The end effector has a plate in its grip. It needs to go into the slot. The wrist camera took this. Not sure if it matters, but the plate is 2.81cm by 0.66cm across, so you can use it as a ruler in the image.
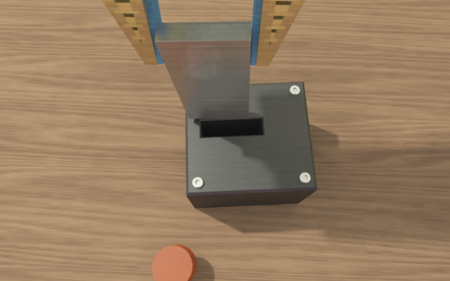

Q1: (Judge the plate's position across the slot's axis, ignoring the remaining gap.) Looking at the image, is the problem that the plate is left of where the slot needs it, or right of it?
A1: It's left of it.
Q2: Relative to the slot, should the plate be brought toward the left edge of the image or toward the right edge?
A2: It should be brought toward the right edge.
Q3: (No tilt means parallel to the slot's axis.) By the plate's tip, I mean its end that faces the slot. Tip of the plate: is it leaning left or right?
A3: Right.
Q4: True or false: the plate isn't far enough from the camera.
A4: False
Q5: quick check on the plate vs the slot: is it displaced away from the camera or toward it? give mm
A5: away from the camera, 6.2 mm
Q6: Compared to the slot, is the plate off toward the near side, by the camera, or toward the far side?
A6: Toward the far side, 6.2 mm.
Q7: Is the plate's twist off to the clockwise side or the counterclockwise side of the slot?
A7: clockwise
